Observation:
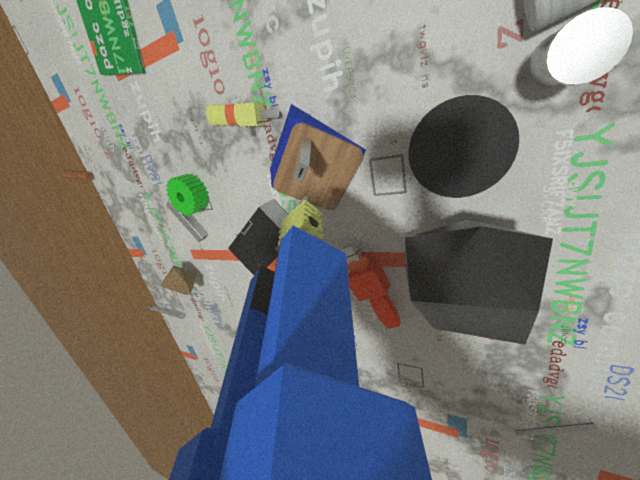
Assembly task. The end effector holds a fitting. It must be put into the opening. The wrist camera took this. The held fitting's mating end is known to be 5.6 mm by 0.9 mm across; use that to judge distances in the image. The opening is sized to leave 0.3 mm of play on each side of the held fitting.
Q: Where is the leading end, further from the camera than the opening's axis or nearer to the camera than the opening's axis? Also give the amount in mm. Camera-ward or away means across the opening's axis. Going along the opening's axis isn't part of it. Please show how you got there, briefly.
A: Leading end at (303, 198), opening at (300, 173)
Gap along the axis ≈ 17.4 mm
Pushed straight in, it lands at (305, 181)
Its miss has a component of 8.2 px further from the camera
Scale that way ≈ 1.69 px/mm
Offset = 8.2 / 1.69 = 4.9 mm
So: further, 4.9 mm
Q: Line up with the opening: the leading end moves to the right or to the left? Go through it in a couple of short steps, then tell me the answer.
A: Leading end at (303, 198), opening at (300, 173)
Gap along the axis ≈ 17.4 mm
Pushed straight in, it lands at (305, 181)
Its miss has a component of 5.7 px to the right
Scale that way ≈ 1.85 px/mm
Offset = 5.7 / 1.85 = 3.1 mm
So: left
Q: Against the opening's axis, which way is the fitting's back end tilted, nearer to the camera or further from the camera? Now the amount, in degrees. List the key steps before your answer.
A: Leading end at (303, 198)
20 mm back along its center line: (301, 221)
If it were straight, that would be at (301, 221)
The difference has a component of 0.3 px further from the camera
At about 1.84 px/mm, that's 0.3 / 1.84 = 0.2 mm
Its back end leans asin(0.2 / 20) = 1° that way, so its leading end points nearer to the camera
So: further, 1°
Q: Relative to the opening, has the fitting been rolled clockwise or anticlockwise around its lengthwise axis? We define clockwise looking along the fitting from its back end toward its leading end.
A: clockwise
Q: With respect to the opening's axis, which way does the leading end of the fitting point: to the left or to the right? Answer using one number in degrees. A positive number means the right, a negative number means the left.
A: 0
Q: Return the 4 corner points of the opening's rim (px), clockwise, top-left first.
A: (301, 167), (304, 168), (300, 178), (297, 177)
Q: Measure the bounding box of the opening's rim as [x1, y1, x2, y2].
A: [297, 167, 304, 178]
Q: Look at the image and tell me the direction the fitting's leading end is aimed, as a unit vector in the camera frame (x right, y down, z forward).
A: [0.00, -0.64, 0.77]
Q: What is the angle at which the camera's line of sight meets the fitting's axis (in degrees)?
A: 31°
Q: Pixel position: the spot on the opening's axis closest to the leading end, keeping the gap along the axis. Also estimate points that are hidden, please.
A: (298, 188)
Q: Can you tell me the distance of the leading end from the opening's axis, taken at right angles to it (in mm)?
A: 5.8 mm
